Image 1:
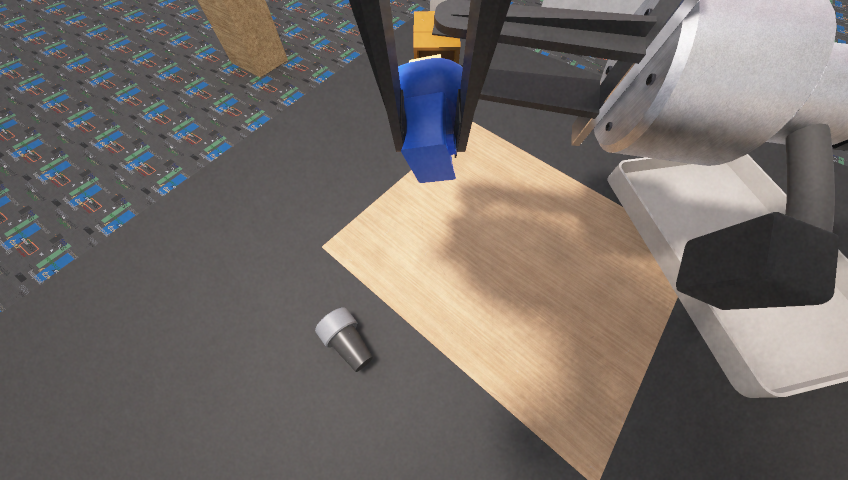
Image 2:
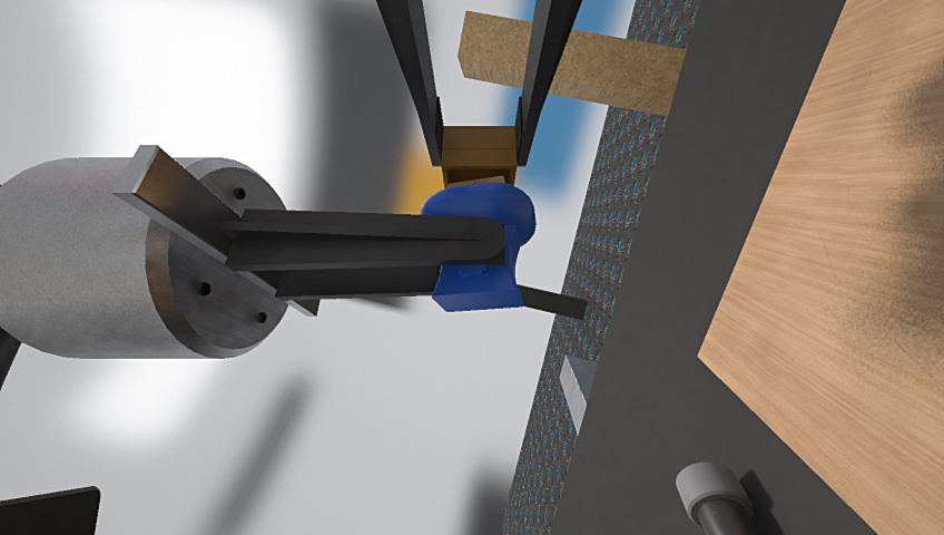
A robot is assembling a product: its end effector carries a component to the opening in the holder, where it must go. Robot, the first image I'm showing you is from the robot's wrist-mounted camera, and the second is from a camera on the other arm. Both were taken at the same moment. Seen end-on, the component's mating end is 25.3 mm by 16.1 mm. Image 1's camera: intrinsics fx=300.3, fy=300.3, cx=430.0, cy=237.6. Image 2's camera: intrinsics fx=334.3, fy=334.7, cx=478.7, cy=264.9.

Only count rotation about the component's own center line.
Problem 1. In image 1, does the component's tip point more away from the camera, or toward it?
Away

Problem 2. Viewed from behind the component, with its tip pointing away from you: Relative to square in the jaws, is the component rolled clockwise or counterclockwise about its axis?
Counterclockwise

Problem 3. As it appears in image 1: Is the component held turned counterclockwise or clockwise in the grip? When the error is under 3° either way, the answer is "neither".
Counterclockwise

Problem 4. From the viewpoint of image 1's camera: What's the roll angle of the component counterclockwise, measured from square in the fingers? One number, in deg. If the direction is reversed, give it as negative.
12.6
